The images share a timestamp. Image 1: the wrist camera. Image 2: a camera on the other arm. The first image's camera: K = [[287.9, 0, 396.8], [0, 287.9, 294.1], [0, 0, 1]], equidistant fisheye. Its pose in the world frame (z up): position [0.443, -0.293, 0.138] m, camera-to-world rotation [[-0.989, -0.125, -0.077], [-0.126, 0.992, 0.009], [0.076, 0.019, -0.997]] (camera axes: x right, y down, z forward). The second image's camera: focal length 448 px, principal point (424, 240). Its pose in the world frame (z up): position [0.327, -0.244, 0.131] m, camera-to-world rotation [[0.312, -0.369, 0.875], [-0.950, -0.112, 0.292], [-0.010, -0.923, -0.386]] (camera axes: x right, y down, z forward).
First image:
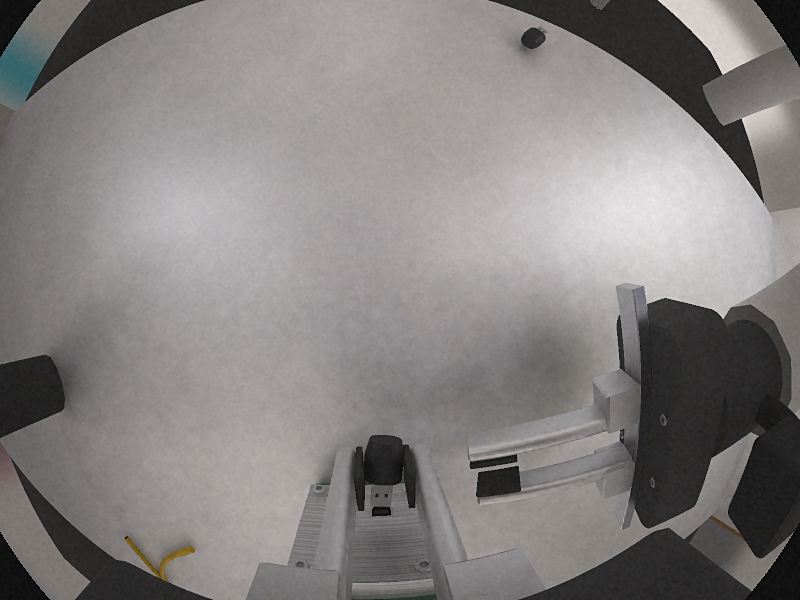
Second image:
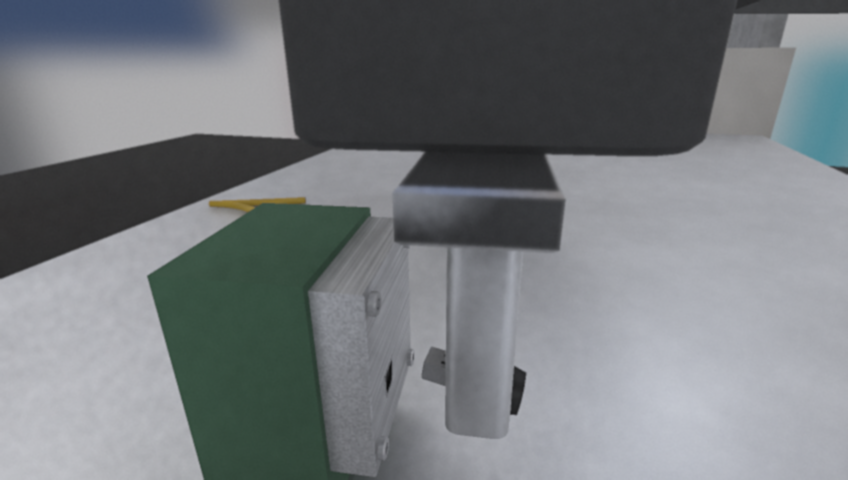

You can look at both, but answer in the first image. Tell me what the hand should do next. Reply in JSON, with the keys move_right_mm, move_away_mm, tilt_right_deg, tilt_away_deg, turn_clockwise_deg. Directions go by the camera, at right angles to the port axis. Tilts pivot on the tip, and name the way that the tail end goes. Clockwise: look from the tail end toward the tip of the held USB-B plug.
{"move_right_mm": 0.1, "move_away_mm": 6.8, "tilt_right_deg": -8, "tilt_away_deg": -9, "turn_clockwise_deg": 0}
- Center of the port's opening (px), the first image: (381, 510)
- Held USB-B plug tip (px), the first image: (380, 502)
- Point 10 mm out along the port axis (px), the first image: (379, 494)
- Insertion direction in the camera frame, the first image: [0.03, 1.00, 0.02]
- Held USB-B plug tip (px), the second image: (425, 363)
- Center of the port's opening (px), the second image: (389, 377)
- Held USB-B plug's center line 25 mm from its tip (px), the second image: (507, 389)
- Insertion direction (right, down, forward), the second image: [-0.99, -0.05, 0.15]
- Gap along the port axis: 12 mm
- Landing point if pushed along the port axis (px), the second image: (388, 359)
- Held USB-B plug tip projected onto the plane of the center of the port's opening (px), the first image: (381, 520)
